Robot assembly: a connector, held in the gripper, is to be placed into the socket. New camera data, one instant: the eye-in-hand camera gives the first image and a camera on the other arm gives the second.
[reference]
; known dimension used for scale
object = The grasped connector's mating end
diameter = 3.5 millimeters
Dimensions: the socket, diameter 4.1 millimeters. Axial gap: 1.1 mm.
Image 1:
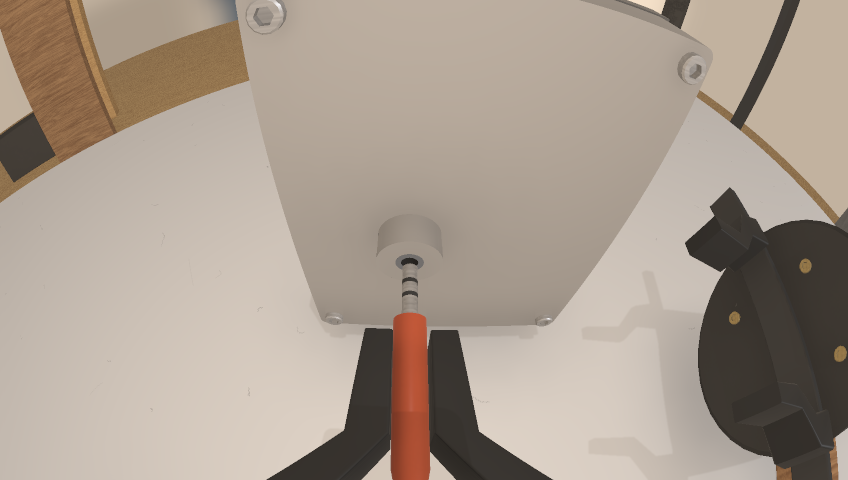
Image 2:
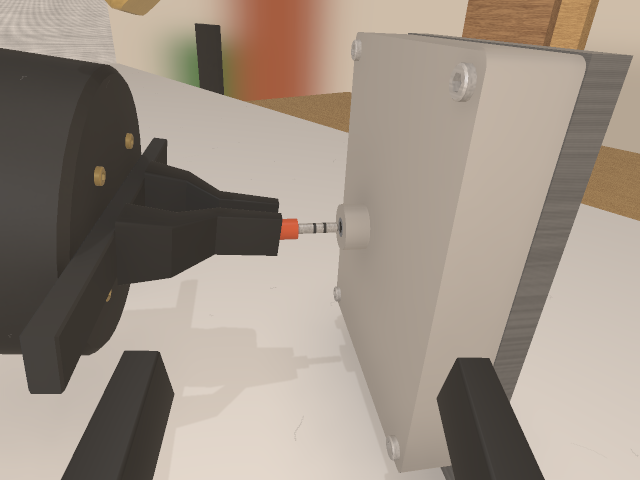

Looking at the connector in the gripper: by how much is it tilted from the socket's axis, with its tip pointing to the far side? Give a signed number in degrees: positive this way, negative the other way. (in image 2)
0
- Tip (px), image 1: (409, 266)
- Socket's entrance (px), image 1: (409, 262)
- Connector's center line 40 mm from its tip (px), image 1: (410, 444)
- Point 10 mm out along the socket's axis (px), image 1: (409, 299)
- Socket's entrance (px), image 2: (340, 227)
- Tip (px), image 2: (337, 227)
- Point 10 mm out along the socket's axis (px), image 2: (311, 228)
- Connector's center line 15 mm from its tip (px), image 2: (294, 228)
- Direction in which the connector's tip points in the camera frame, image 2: [0.98, -0.04, 0.18]
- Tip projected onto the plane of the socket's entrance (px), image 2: (340, 227)
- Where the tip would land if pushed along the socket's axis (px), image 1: (410, 262)
